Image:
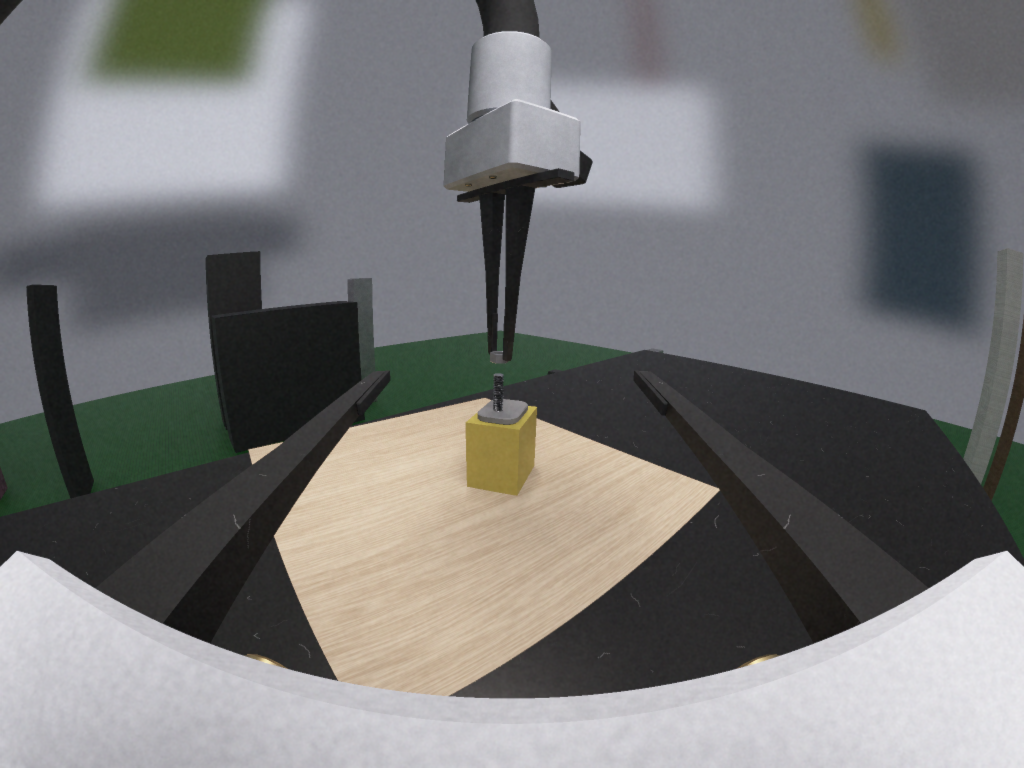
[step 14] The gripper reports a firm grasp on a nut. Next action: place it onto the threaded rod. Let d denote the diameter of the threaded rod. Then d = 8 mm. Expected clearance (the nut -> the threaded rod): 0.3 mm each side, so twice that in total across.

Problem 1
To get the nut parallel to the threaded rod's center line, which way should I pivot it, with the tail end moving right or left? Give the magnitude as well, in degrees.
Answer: 1 degree left
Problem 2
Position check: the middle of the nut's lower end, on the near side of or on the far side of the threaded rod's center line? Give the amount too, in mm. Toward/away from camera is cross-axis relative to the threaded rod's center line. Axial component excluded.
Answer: Hard to tell from this view: somewhere between 3.0 mm to the near side and 10.0 mm to the far side. I'd look again from closer, or from another side.
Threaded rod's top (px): (498, 374)
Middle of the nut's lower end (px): (499, 361)
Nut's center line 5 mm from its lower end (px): (499, 355)
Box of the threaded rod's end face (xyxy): [493, 373, 503, 375]
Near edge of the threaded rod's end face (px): (498, 375)
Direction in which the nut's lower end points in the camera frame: [-0.04, 0.95, 0.30]
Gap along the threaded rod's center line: 9.8 mm
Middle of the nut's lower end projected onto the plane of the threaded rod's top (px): (499, 374)
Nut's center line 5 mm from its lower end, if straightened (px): (499, 355)
